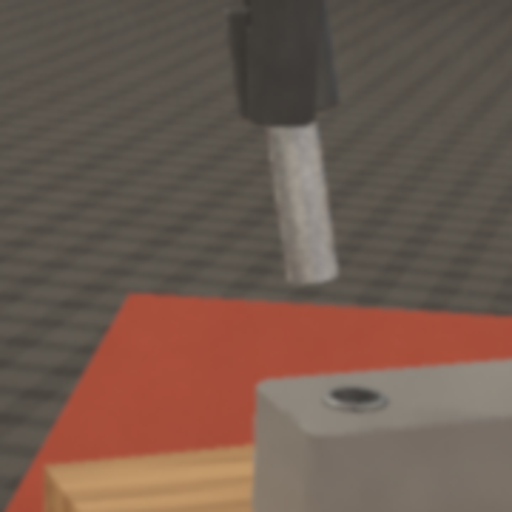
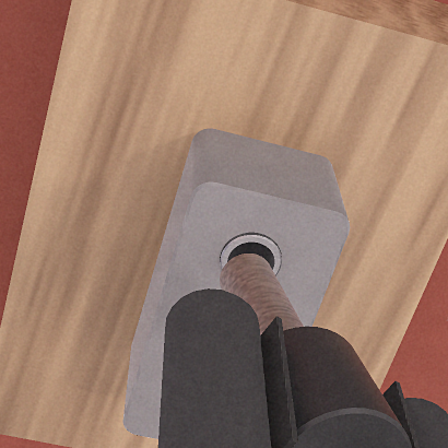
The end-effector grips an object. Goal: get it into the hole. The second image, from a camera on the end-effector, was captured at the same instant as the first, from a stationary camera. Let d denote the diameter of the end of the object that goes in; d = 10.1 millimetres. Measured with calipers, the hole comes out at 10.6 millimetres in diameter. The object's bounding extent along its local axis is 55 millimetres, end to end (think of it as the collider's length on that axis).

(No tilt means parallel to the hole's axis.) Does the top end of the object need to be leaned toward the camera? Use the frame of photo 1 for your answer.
Yes
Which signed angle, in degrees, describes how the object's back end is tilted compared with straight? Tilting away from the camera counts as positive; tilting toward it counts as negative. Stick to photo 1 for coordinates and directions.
+5°
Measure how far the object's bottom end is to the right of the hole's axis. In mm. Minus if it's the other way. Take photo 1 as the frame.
-9.9
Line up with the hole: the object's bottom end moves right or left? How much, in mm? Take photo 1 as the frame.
Right, 9.9 mm
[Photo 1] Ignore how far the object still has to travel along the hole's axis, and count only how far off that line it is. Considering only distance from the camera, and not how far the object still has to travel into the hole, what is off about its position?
It is too close to the camera
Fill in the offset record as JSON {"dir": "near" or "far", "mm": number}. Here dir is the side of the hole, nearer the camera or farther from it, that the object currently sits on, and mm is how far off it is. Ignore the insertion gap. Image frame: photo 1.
{"dir": "near", "mm": 11.3}
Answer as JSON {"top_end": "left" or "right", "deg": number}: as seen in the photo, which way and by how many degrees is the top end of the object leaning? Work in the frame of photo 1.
{"top_end": "left", "deg": 11}
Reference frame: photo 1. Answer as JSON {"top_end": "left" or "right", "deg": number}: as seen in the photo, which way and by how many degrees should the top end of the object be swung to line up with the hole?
{"top_end": "right", "deg": 11}
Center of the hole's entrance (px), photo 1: [355, 395]
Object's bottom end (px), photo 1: [313, 278]
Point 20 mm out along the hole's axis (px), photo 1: [360, 305]
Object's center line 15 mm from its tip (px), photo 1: [302, 205]
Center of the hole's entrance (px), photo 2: [251, 262]
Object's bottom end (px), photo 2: [245, 277]
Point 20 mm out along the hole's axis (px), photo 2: [256, 315]
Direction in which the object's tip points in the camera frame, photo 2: [-0.22, -0.34, 0.91]
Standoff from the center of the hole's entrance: 28.5 mm
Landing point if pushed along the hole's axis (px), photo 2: [239, 204]
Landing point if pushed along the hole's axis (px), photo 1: [306, 410]
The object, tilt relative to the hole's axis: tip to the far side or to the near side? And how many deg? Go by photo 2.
Far side, 4°
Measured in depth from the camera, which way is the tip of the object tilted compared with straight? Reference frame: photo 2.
Away from the camera
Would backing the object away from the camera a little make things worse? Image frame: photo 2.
No
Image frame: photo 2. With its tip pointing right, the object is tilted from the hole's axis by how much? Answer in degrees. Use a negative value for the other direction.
-11
